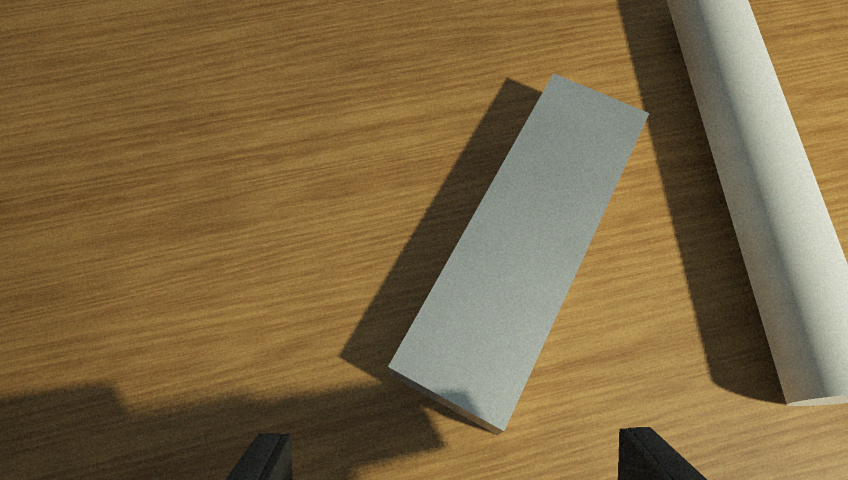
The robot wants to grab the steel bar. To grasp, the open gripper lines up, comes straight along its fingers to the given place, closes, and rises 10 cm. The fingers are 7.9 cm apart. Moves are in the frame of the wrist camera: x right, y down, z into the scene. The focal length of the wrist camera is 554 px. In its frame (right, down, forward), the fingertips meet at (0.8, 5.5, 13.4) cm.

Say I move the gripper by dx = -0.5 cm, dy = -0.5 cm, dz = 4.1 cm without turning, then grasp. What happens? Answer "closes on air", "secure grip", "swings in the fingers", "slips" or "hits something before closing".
slips

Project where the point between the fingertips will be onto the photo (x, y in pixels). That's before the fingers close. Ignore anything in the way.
(431, 397)
